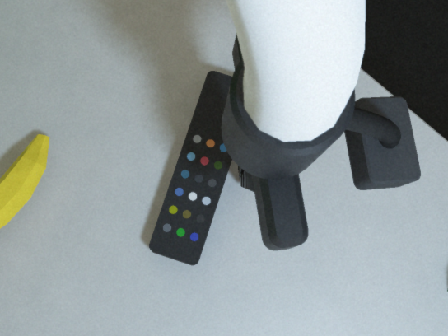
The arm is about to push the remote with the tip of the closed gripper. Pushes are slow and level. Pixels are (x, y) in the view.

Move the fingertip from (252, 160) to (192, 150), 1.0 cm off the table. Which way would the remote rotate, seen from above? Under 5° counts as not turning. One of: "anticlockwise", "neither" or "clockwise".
anticlockwise
